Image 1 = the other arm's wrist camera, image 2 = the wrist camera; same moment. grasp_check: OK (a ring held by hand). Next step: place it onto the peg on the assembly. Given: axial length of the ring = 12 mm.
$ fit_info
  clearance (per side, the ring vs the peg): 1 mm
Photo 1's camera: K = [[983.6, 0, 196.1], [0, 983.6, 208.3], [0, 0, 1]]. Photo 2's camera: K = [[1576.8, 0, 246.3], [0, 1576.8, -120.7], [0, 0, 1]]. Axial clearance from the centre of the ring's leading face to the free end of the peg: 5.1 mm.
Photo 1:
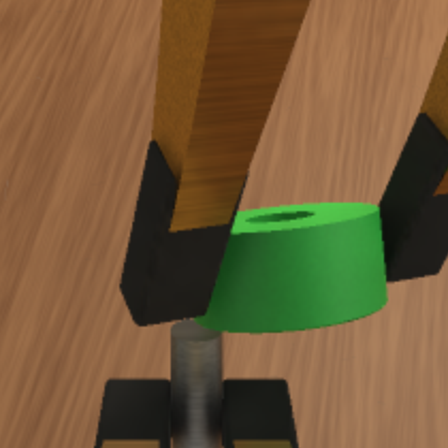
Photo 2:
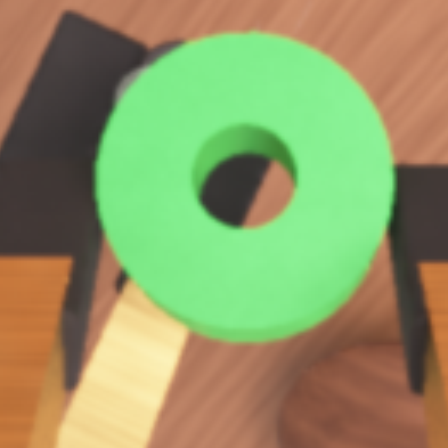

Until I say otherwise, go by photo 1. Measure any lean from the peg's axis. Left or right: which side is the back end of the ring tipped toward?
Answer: Left
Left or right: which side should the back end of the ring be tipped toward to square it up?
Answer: Right
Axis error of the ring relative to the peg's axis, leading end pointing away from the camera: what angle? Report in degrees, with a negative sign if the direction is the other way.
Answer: -13.0
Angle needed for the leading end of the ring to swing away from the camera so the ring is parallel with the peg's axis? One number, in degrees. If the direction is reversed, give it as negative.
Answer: 13.0
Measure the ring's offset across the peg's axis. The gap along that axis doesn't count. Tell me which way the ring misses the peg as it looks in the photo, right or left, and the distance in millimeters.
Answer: Right, 12.5 millimeters
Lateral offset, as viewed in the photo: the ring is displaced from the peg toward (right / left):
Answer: Right
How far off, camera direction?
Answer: 3.5 mm too close to the camera.
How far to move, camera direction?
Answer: 3.5 mm away from the camera.
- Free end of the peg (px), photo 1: [196, 329]
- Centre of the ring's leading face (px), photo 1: [289, 309]
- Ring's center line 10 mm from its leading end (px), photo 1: [281, 234]
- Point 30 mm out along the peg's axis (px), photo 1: [196, 118]
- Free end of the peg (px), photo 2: [151, 103]
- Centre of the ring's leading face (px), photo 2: [247, 201]
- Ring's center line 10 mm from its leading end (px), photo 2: [245, 181]
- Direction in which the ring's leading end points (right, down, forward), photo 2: [0.02, 0.37, 0.93]
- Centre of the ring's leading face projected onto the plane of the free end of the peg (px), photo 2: [248, 196]
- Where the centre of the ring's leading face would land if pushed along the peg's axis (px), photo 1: [288, 343]
